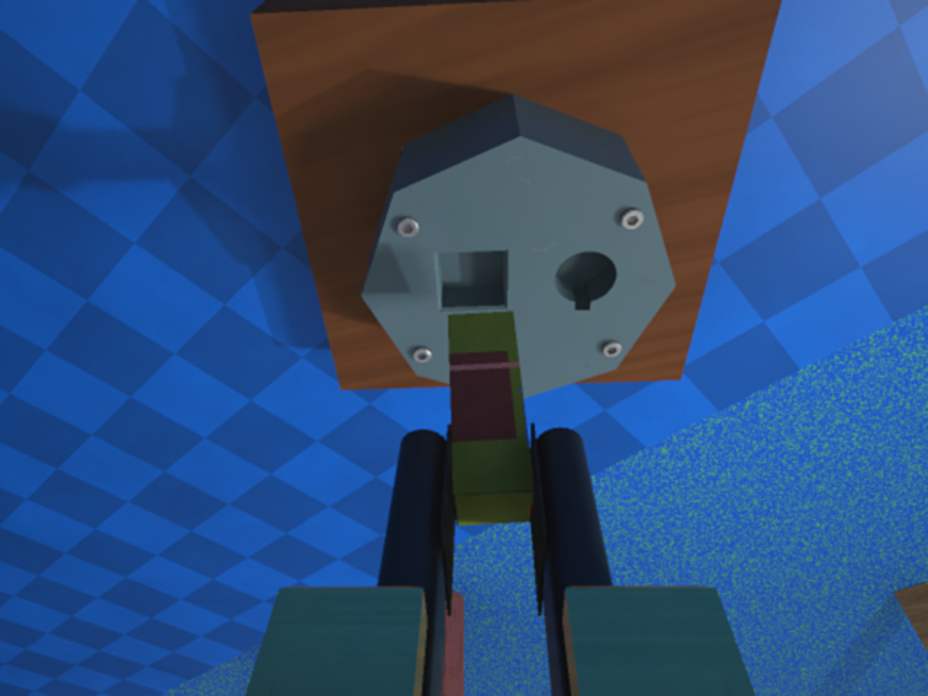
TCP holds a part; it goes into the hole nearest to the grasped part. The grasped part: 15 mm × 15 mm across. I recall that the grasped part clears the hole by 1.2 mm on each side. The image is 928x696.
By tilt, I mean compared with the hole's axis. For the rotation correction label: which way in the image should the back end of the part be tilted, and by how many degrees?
Left, 2°

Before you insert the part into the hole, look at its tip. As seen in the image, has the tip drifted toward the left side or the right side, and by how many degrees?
The left side, 2 degrees

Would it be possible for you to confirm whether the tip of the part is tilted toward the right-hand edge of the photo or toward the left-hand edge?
It is tilted toward the left-hand edge.

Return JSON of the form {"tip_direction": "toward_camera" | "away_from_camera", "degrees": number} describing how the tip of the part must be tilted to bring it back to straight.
{"tip_direction": "away_from_camera", "degrees": 12}

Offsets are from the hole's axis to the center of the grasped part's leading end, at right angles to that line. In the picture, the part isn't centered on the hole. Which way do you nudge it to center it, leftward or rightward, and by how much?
Leftward, 1.9 mm

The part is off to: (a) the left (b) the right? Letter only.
b

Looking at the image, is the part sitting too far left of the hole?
No
